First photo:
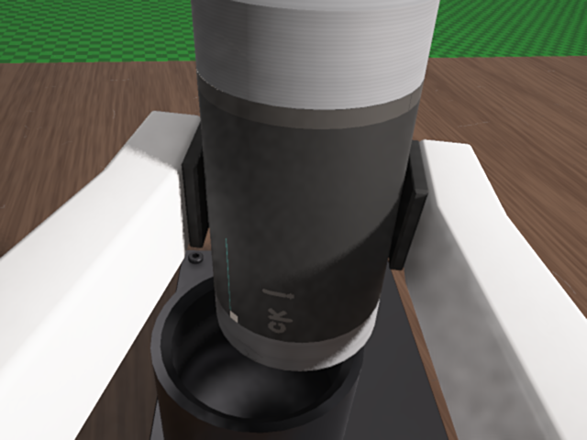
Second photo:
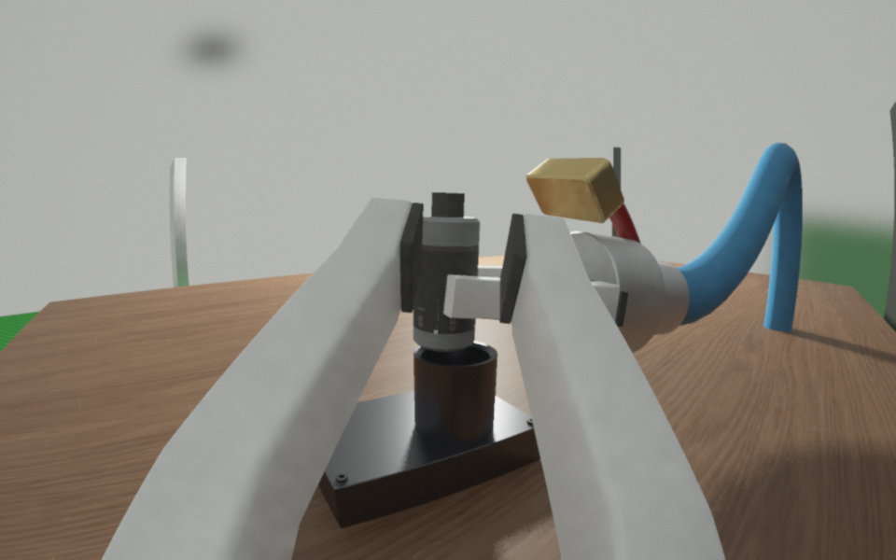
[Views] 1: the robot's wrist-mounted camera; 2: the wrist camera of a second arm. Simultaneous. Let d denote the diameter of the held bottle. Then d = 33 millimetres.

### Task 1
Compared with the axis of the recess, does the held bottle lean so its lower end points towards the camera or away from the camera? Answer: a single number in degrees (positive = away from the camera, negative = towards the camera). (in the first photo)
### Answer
0.2

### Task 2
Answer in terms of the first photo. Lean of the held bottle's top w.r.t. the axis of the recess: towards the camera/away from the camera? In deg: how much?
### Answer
Towards, 0.2 degrees

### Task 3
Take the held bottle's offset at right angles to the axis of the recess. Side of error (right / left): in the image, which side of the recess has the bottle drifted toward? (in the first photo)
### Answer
Right

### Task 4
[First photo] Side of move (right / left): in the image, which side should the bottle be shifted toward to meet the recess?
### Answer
Left

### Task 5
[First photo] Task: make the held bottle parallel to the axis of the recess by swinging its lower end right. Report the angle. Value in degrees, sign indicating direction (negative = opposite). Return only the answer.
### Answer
-2.4

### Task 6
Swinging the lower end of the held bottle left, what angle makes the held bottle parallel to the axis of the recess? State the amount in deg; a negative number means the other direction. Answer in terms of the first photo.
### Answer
2.4

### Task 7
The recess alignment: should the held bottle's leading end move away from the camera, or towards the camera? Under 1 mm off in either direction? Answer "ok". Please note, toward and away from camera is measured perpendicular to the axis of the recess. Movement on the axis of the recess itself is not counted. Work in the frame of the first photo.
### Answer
Towards

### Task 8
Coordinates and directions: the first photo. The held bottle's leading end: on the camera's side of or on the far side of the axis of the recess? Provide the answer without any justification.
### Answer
Far side

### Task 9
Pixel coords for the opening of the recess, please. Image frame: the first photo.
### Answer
[259, 333]

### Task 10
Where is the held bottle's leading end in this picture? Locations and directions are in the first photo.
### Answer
[295, 310]

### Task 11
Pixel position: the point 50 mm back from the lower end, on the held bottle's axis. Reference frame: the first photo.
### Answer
[309, 81]

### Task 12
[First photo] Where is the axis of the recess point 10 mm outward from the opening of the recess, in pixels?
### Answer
[261, 299]

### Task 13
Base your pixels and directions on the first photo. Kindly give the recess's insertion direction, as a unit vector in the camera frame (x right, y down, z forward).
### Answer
[-0.07, 0.81, 0.59]

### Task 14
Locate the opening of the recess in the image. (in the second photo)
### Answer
[455, 352]

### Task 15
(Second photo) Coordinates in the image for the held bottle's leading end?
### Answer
[443, 341]

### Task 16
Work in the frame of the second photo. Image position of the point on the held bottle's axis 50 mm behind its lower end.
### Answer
[446, 248]

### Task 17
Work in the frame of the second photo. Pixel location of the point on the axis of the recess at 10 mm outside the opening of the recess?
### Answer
[455, 333]

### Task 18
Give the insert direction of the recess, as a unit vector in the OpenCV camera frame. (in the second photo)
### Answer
[-0.01, 0.99, 0.16]

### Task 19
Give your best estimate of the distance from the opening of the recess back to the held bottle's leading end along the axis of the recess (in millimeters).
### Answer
3.9 mm

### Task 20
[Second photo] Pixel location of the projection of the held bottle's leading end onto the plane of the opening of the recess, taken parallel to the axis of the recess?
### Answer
[443, 348]

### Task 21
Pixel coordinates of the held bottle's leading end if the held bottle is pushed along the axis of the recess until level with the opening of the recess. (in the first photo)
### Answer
[294, 322]

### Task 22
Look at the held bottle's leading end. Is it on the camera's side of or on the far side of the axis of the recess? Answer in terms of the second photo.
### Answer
Far side

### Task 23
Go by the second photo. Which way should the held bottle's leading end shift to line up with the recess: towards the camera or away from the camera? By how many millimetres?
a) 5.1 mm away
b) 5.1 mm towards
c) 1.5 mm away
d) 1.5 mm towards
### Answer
b
